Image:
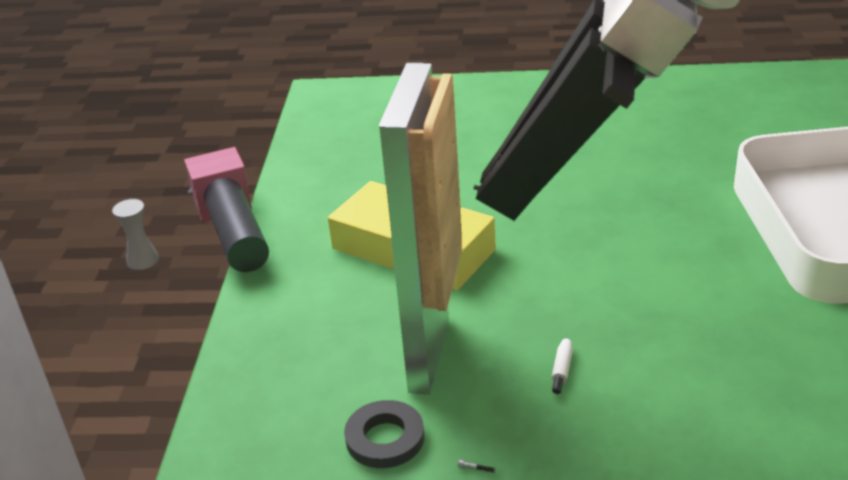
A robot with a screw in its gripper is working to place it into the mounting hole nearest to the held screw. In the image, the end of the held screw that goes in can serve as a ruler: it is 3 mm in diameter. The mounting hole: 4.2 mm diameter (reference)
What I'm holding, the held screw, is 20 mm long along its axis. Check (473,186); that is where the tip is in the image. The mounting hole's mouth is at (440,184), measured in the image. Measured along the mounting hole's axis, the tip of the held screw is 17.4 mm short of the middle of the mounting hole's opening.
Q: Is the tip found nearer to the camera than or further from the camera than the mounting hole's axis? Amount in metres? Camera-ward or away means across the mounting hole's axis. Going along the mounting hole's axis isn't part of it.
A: Can't tell exactly from this view: somewhere between 0.0060 m nearer and 0.0070 m further. I'd look again from closer, or from another side.

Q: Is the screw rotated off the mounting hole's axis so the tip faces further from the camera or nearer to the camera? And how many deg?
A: Hard to tell from this view: somewhere between 43 degrees nearer and 3 degrees nearer. A closer look or another angle would help.

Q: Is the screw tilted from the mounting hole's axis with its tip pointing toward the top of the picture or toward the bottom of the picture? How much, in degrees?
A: Unclear from this view: probably between 20 degrees up and 20 degrees down. A closer look or another angle would help.
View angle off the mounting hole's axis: 80 degrees
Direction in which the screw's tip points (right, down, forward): [-0.96, -0.26, -0.11]
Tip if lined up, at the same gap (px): (473,185)
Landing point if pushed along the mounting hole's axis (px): (440,185)
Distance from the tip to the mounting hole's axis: 0.0008 m
